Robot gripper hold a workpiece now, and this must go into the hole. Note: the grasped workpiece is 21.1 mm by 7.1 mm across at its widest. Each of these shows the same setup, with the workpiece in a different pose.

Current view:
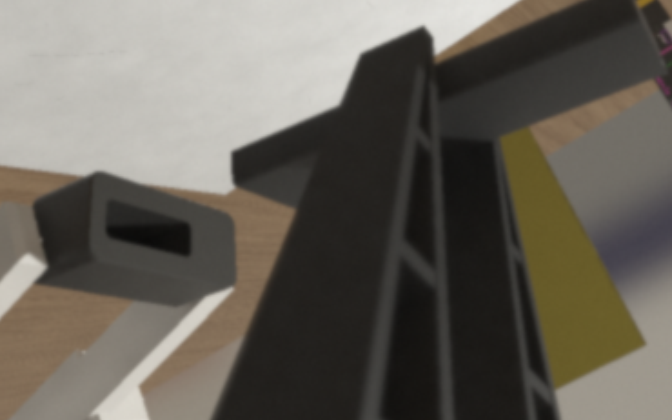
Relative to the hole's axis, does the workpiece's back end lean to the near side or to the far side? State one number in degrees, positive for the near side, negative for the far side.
0.1

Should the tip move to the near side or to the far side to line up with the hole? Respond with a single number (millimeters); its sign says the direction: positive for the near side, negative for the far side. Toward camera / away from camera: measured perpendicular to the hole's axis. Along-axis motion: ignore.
0.0

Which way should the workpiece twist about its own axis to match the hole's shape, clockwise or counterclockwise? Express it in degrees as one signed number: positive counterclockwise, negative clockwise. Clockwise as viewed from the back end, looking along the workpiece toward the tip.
0.0

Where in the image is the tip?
(269, 182)

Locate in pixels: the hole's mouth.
(151, 229)

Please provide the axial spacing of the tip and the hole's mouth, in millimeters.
29.6

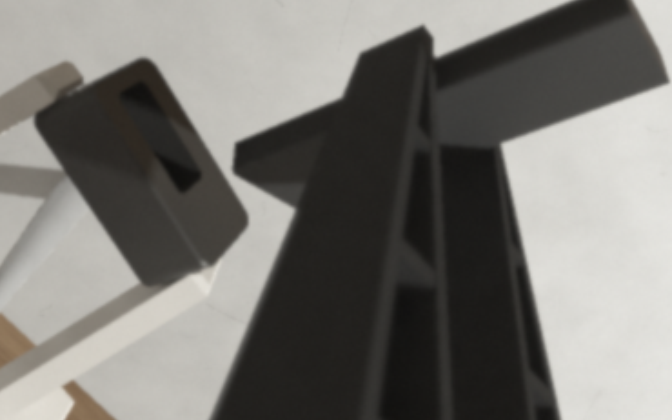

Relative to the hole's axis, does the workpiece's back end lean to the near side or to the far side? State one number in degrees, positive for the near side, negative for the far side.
-0.9

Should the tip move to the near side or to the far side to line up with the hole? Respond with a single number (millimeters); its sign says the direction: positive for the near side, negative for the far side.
6.9

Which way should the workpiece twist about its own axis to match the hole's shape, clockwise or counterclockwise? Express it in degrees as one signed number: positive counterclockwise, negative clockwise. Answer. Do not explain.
-36.1

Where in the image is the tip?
(272, 179)

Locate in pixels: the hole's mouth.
(162, 137)

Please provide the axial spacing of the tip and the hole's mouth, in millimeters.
14.2

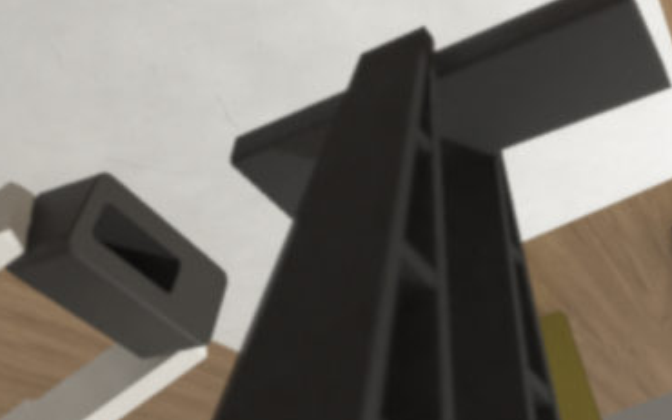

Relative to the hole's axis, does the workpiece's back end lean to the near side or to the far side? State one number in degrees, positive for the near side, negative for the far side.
0.3

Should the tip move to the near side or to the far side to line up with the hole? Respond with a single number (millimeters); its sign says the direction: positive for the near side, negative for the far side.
6.1

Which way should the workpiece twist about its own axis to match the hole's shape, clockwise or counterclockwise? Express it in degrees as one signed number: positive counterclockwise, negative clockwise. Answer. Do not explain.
-0.1

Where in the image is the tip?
(269, 182)

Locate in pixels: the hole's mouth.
(139, 249)

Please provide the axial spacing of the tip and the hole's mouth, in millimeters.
27.5

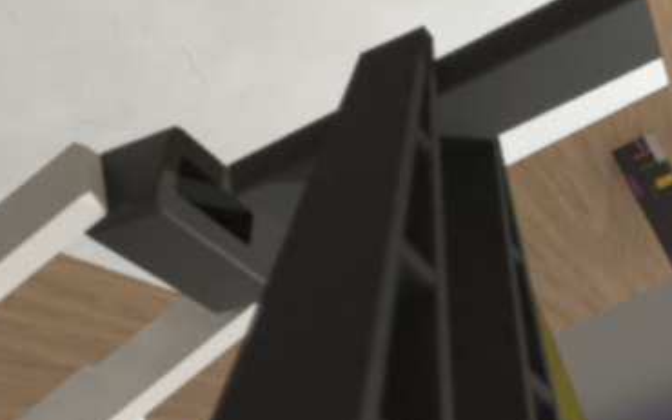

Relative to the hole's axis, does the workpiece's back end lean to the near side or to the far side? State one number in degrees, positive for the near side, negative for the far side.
-4.9

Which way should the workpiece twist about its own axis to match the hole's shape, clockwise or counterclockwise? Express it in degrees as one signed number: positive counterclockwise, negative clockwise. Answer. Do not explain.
-11.1

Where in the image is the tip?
(265, 199)

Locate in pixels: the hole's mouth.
(217, 203)

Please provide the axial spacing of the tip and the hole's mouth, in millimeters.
9.8

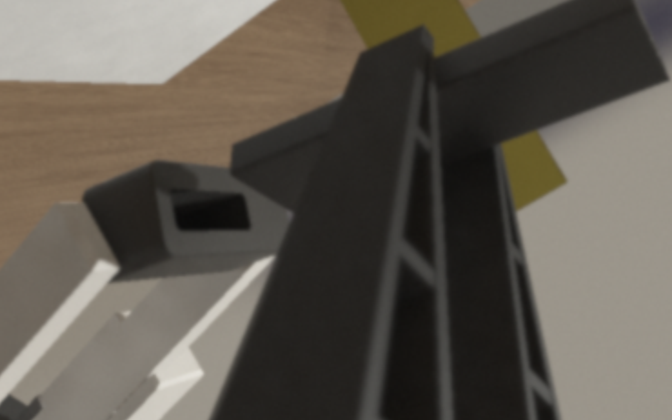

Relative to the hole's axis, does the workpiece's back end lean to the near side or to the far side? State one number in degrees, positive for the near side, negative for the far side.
1.9

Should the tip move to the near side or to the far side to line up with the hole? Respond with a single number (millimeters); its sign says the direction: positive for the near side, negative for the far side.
1.8

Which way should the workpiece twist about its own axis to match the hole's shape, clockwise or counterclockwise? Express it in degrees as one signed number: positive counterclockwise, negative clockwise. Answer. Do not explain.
22.4

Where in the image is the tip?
(269, 182)

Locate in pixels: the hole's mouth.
(213, 210)

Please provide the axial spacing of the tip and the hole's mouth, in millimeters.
12.3

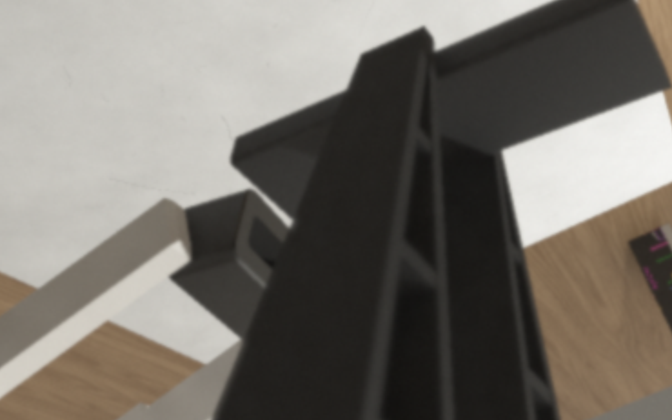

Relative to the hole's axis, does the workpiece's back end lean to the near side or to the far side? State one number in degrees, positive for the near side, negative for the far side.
4.5

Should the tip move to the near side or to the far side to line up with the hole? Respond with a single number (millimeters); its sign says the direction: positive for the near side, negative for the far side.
-16.9

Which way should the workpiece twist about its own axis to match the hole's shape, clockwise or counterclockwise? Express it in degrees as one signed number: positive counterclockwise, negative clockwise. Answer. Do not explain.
0.0

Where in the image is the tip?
(269, 182)

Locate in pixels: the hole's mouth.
(279, 258)

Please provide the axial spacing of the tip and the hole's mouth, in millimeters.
11.7

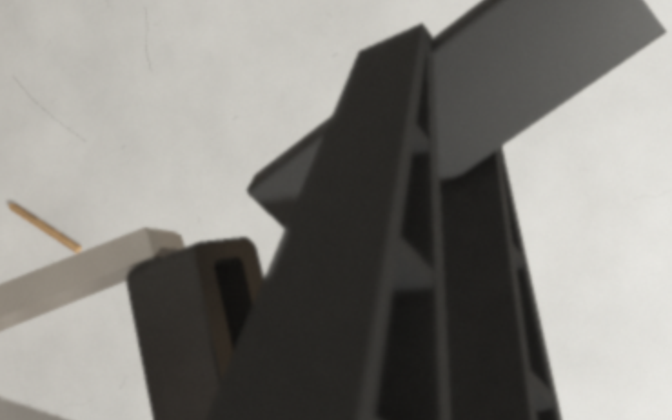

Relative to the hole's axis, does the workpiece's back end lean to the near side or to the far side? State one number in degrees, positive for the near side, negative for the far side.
-1.1

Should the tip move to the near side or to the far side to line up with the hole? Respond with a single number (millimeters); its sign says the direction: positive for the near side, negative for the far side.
6.5

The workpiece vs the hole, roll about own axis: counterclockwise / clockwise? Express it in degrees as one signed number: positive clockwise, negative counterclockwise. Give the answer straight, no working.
-36.6

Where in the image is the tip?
(291, 220)

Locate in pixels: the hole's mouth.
(241, 318)

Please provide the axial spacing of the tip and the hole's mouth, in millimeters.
11.8

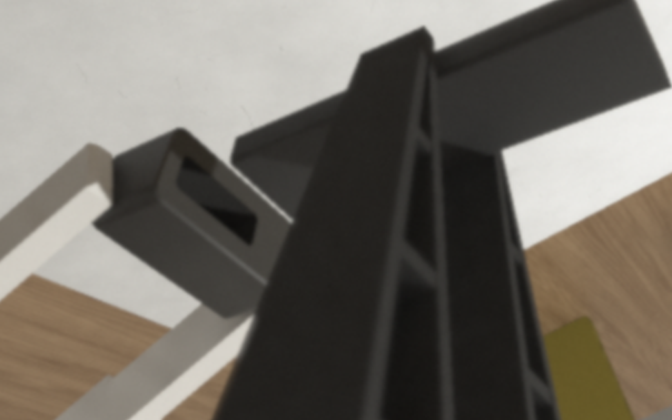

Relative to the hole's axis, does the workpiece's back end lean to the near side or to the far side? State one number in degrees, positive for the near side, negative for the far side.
0.0

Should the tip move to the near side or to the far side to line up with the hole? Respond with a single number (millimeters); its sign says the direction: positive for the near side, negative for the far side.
0.0

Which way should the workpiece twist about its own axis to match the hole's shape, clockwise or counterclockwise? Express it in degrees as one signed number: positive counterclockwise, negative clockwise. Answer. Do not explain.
0.0

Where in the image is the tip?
(269, 182)

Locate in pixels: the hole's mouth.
(219, 201)

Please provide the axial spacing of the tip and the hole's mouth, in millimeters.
12.0
